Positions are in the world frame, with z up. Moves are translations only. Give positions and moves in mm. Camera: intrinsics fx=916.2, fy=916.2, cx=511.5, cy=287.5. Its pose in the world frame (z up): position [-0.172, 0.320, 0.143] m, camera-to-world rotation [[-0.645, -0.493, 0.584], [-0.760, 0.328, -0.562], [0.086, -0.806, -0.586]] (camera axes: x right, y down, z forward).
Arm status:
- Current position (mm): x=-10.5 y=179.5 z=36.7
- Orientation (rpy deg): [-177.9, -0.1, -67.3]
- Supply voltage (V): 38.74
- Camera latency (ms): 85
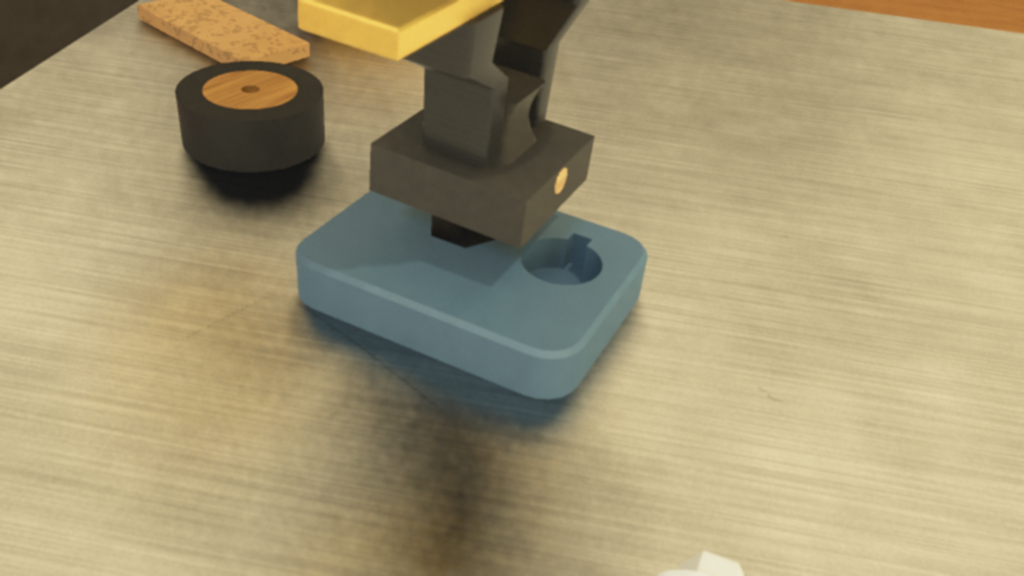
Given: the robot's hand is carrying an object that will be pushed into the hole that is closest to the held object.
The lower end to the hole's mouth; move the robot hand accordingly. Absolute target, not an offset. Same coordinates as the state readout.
x=-6.8 y=180.8 z=31.7
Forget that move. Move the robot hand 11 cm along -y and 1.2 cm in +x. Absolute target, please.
x=1.5 y=69.5 z=36.7
